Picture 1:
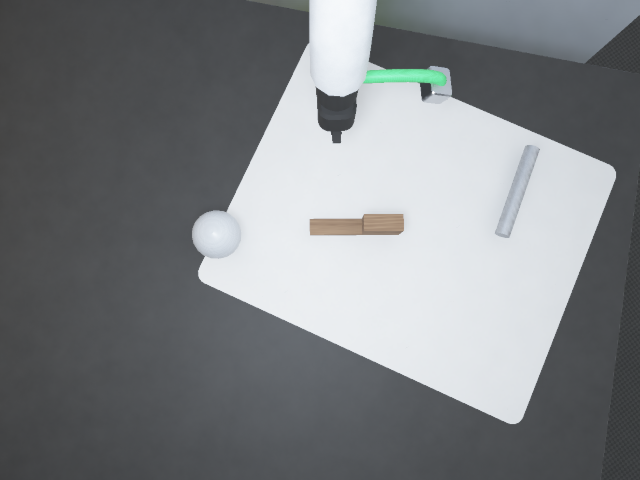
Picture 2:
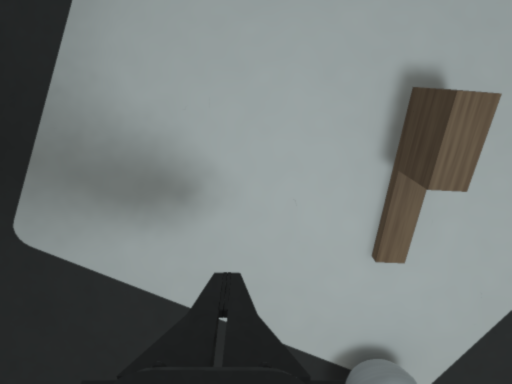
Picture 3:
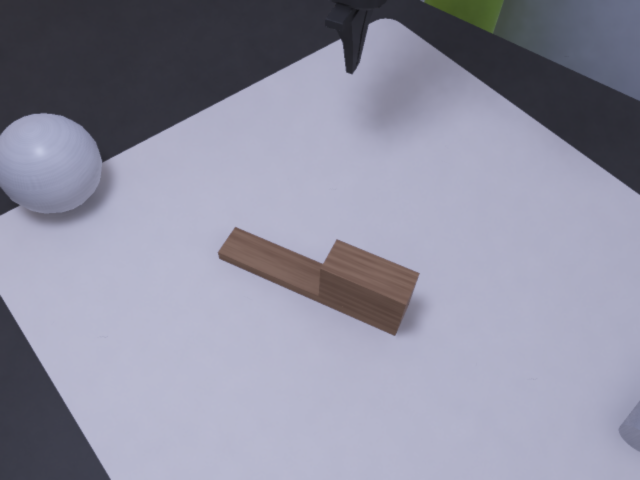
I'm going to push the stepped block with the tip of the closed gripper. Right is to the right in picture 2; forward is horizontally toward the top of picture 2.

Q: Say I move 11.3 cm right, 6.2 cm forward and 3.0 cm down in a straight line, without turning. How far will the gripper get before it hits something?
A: All the way
